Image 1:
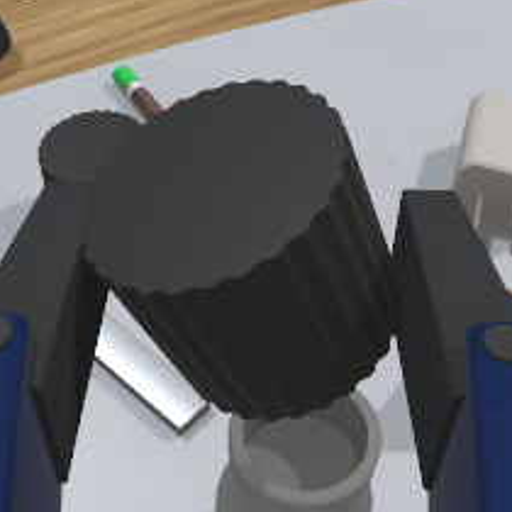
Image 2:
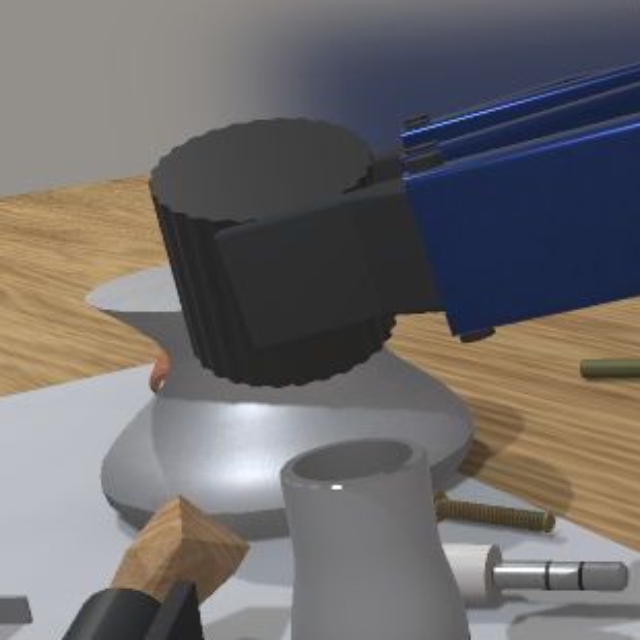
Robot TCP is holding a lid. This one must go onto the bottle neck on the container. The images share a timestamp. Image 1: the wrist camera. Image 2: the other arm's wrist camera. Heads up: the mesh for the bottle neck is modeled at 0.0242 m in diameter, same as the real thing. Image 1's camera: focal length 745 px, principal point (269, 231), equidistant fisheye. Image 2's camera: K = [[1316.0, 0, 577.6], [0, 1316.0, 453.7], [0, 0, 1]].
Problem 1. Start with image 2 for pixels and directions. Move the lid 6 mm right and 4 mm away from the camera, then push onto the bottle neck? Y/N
No. Tilt the lid's back end 21° away from the camera, pivoting on its leading end. Then make that move, and push it straight on.
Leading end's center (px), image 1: (286, 315)
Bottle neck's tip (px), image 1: (305, 433)
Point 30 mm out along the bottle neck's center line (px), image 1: (323, 321)
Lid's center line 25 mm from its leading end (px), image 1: (214, 189)
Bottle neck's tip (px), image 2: (353, 459)
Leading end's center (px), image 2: (295, 327)
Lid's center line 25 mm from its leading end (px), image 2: (264, 182)
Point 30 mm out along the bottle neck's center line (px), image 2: (324, 279)
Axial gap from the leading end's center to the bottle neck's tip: 24 mm
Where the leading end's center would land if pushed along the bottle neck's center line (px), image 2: (319, 471)
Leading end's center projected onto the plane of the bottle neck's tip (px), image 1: (279, 403)

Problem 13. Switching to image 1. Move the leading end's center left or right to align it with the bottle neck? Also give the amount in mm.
Right, 5 mm

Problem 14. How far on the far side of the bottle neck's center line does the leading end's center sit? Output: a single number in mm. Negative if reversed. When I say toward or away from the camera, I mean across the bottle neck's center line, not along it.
5

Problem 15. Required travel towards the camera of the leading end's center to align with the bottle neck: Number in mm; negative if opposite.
5
